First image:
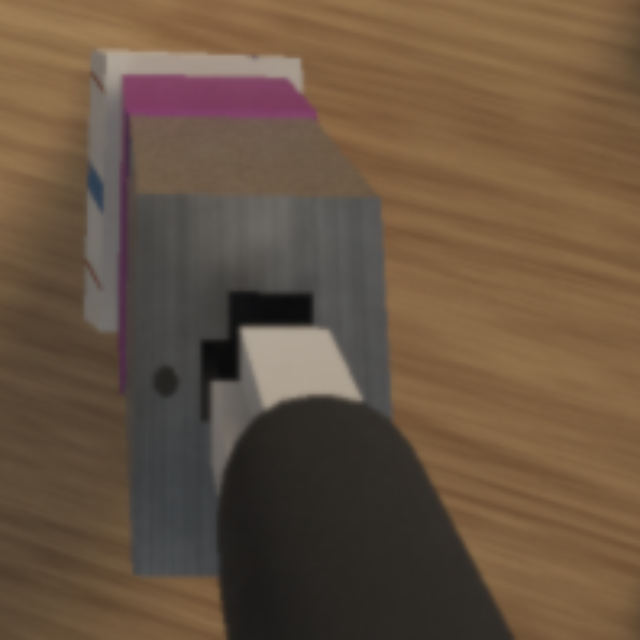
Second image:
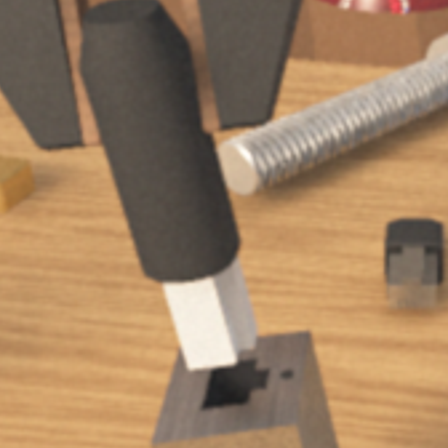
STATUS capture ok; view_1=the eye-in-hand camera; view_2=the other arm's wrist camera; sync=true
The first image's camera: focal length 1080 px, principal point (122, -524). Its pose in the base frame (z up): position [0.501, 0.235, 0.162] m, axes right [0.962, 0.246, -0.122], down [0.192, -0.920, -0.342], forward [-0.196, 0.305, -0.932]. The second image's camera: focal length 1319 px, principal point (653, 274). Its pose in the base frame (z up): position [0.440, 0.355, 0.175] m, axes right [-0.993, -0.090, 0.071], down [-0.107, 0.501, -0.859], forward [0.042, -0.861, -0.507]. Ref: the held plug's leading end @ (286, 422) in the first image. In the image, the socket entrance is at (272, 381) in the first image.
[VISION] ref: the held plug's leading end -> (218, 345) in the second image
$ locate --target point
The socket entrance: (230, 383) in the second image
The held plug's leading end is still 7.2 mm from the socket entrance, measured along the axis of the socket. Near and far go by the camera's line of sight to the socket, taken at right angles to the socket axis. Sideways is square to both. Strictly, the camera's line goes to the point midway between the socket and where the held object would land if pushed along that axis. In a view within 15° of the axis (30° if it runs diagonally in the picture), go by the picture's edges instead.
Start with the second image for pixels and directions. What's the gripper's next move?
It's lined up and straight, so slide it straight in.
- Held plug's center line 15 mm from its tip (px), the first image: (325, 541)
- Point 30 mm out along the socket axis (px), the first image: (353, 630)
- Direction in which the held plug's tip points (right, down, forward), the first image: [-0.02, 0.34, 0.94]
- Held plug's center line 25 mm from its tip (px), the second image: (175, 195)
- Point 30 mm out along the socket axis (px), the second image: (179, 209)
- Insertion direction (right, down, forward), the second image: [0.07, 0.85, 0.52]
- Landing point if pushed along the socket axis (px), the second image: (230, 384)
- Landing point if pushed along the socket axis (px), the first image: (272, 378)
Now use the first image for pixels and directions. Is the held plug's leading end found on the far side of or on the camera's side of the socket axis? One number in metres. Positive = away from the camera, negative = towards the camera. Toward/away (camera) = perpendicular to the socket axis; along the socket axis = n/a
-0.0002
